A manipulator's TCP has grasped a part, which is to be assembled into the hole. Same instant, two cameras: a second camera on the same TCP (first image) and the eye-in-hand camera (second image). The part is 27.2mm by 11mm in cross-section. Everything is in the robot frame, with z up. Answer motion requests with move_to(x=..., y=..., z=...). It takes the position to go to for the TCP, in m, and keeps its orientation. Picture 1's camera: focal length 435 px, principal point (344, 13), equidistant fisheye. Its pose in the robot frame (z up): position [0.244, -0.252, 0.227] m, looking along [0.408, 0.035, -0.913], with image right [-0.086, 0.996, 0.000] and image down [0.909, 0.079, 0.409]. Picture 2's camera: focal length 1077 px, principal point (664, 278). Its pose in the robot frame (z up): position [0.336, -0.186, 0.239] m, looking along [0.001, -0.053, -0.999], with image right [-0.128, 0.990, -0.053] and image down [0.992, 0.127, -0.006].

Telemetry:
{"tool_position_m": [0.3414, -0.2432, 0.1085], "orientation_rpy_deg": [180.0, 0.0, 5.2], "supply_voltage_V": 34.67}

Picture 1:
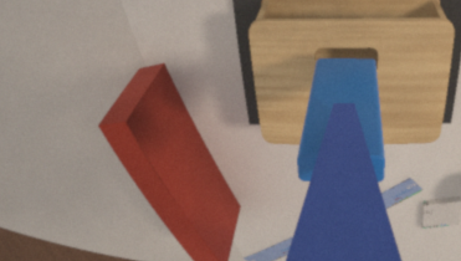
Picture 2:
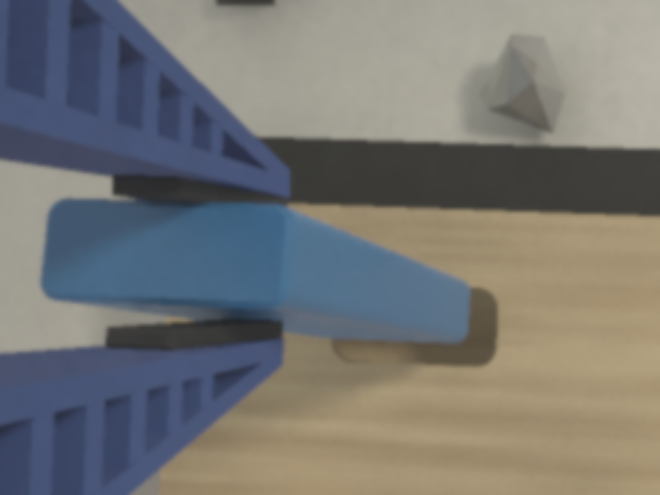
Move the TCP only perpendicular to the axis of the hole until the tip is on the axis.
move_to(x=0.3447, y=-0.2427, z=0.1085)
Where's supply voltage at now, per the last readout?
34.67 V
